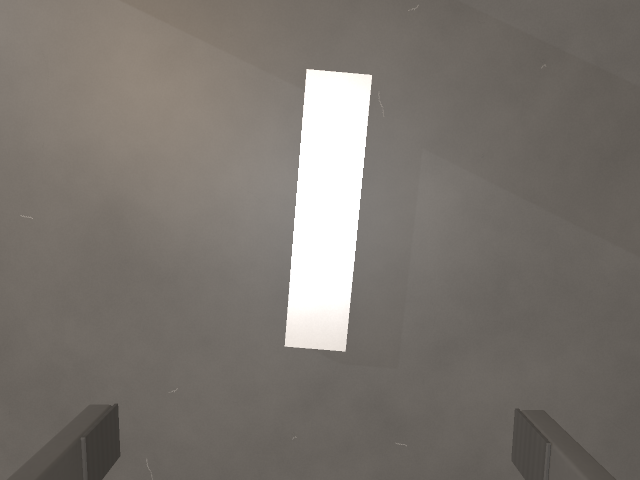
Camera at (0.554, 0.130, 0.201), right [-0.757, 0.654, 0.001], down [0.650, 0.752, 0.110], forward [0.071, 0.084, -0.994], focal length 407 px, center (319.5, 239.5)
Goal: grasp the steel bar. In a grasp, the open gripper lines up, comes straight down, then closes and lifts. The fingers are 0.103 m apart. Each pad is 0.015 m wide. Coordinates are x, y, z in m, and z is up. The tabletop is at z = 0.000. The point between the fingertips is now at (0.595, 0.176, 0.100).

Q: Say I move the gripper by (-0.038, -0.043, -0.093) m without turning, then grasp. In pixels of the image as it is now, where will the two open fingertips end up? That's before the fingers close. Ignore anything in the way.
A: (210, 203) and (428, 206)

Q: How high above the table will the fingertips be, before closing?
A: 0.008 m

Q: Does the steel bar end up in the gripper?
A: Yes
